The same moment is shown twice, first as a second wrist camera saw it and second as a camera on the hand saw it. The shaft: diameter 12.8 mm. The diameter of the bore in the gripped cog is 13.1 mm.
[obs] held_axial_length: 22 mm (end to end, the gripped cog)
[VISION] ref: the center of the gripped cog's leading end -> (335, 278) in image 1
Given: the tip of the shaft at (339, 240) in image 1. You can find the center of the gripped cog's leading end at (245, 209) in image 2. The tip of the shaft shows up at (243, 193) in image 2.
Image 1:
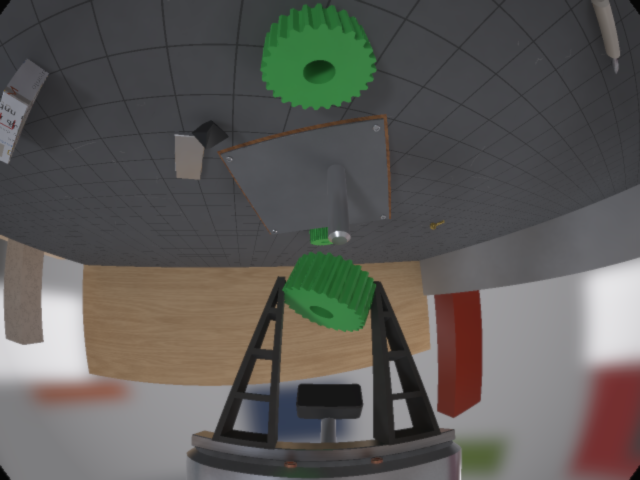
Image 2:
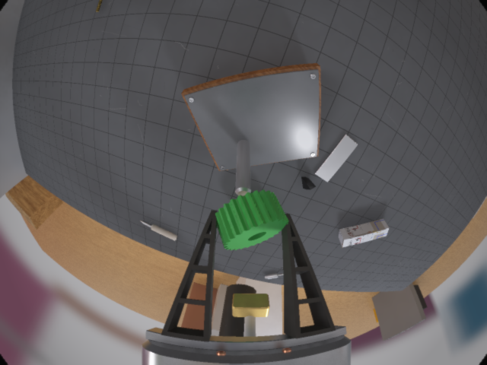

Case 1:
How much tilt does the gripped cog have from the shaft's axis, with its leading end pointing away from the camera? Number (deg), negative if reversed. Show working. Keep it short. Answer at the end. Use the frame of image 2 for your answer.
Leading end at (245, 209)
20 mm back along its center line: (256, 234)
If it were straight, that would be at (245, 235)
The difference has a component of 0.7 px farther from the camera
At about 0.55 px/mm, that's 0.7 / 0.55 = 1.3 mm
Its tail end leans asin(1.3 / 20) = 4° that way, so its leading end points closer to the camera
Answer: -4

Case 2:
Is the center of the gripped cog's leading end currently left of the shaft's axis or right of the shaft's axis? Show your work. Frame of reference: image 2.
Leading end at (245, 209), shaft at (243, 193)
Gap along the axis ≈ 19.4 mm
Pushed straight on, it lands at (245, 187)
Its miss has a component of 2.7 px right
Scale that way ≈ 1.26 px/mm
Offset = 2.7 / 1.26 = 2.1 mm
Answer: Right

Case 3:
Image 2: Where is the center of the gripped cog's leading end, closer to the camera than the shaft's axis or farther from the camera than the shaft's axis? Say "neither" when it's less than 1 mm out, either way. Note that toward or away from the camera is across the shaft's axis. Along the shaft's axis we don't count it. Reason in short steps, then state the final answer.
Image 2: leading end at (245, 209), shaft at (243, 193)
Image 1: leading end at (335, 278), shaft at (339, 240)
Let g be the gap along the axis, d the offset away from image 2's camera, and s the offset to the right in image 2
s ≈ 2.1 mm
In image 2 it looks 11.0 mm out along the axis: 0.83 g + 0.56 d = 11.0
In image 1 it looks 21.0 mm out along the axis: 0.83 g - 0.56 d - 0.05 s = 21.0
Solving: g = 19.3 mm, d = -9.0 mm
Answer: Closer

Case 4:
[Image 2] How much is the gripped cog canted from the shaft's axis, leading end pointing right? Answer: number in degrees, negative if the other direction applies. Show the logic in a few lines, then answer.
Leading end at (245, 209)
20 mm back along its center line: (256, 234)
If it were straight, that would be at (245, 235)
The difference has a component of 10.7 px right
At about 1.5 px/mm, that's 10.7 / 1.5 = 7.1 mm
Its tail end leans asin(7.1 / 20) = 21° that way, so its leading end points left
Answer: -21
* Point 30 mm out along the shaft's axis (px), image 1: (341, 289)
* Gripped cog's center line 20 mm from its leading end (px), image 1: (322, 309)
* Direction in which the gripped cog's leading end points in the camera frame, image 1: [0.37, -0.73, 0.58]
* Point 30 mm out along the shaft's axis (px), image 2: (242, 227)
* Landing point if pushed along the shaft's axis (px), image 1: (334, 249)
